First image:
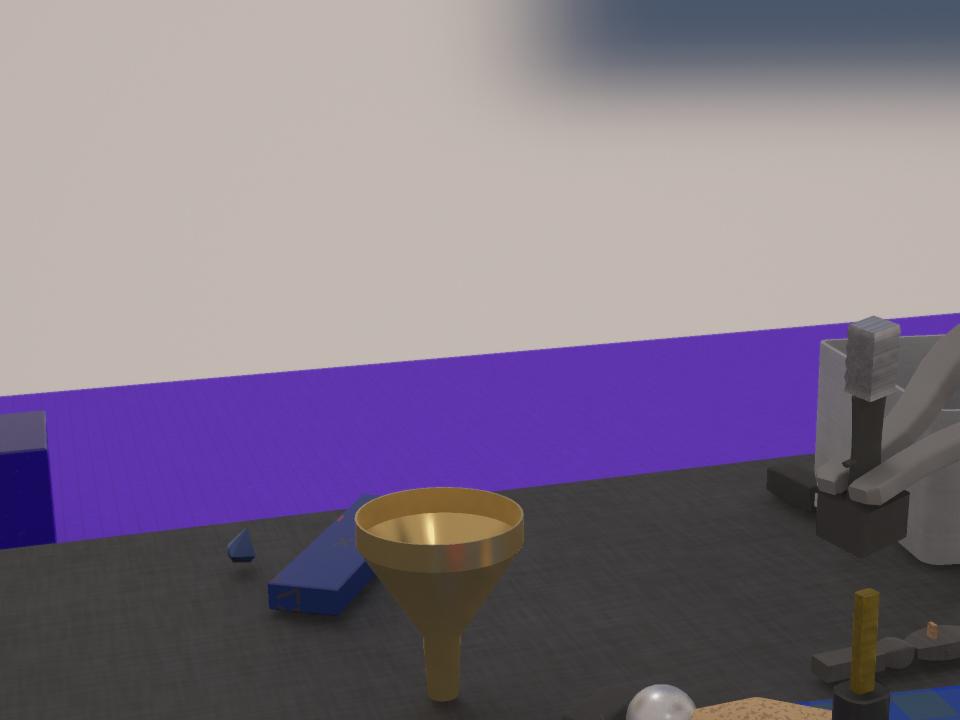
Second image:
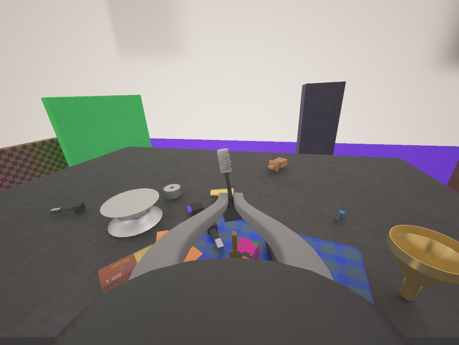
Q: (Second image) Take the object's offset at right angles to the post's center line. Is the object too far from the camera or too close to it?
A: Too far from the camera, by 3.2 mm.
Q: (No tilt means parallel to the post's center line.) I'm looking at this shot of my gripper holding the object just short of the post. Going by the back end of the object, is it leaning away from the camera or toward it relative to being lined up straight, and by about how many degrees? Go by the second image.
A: Away from the camera, 8°
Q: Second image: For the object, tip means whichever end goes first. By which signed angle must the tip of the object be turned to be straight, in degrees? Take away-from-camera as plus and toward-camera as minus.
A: +8°
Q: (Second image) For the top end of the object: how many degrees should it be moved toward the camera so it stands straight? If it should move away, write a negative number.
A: +8°
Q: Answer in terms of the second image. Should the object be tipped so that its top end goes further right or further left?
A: right
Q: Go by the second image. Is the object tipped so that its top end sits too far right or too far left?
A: left
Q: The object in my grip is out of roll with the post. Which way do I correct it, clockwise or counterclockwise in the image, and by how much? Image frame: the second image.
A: Clockwise, by 5°.
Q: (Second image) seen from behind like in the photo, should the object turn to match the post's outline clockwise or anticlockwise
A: clockwise
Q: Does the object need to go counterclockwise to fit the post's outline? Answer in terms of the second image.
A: No
